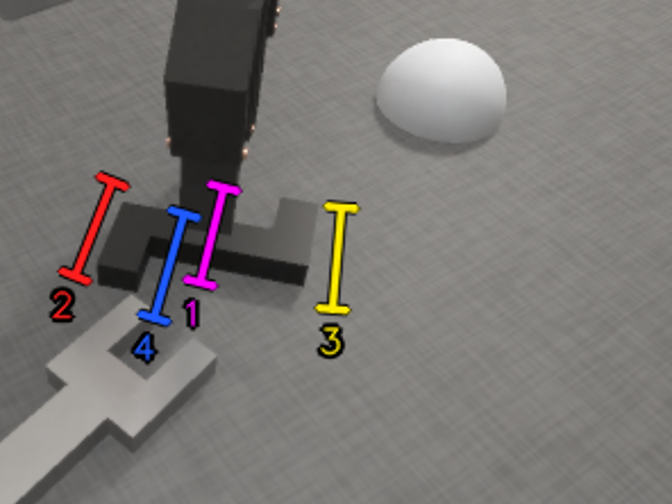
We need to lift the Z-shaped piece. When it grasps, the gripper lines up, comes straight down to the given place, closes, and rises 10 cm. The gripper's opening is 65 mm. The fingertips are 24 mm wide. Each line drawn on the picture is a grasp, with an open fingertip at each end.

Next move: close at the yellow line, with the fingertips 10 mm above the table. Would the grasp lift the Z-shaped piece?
No
